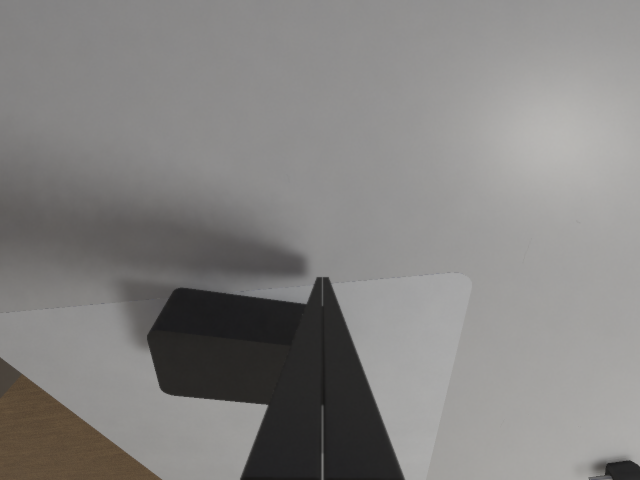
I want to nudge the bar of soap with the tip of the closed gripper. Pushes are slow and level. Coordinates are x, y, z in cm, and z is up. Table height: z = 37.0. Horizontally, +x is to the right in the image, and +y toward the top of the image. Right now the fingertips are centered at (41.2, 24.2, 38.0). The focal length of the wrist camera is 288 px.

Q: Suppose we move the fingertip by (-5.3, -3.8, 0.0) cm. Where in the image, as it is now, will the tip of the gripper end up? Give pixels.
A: (223, 336)

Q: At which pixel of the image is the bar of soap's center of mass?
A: (250, 351)

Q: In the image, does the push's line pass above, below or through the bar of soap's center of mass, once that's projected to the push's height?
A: Above it

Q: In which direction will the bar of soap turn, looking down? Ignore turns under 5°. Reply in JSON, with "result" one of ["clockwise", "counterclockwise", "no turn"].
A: {"result": "counterclockwise"}

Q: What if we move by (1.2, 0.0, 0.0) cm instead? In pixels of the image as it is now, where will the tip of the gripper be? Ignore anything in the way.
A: (348, 285)

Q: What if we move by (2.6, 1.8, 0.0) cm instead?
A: (386, 255)

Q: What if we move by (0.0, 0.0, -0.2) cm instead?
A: (322, 282)

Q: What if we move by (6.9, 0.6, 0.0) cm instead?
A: (479, 276)
